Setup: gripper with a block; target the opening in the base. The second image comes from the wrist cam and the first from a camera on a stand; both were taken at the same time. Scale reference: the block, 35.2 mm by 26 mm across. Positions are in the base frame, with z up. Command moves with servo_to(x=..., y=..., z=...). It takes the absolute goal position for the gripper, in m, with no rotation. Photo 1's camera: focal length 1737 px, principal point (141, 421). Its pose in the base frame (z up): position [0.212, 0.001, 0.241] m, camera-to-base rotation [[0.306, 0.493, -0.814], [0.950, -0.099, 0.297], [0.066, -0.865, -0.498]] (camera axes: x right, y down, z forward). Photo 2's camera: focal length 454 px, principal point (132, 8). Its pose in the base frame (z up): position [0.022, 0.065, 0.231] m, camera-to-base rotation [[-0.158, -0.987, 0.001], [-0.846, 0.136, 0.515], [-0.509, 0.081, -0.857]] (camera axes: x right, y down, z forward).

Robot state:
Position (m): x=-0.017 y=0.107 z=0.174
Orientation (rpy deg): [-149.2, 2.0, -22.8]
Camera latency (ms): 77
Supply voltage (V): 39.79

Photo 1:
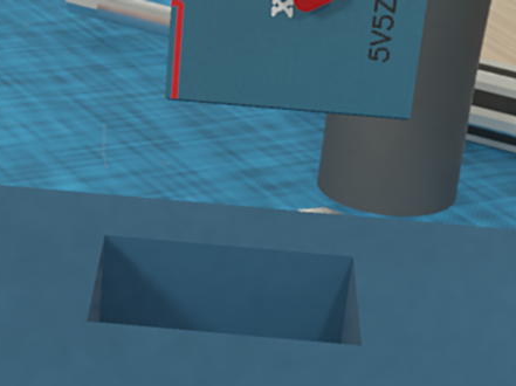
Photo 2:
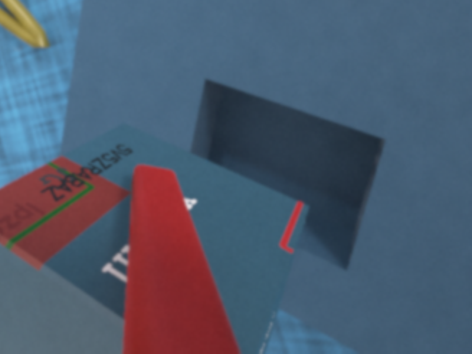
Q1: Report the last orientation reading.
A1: [-149.2, 2.0, -22.8]

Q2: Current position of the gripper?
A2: x=-0.017 y=0.107 z=0.174
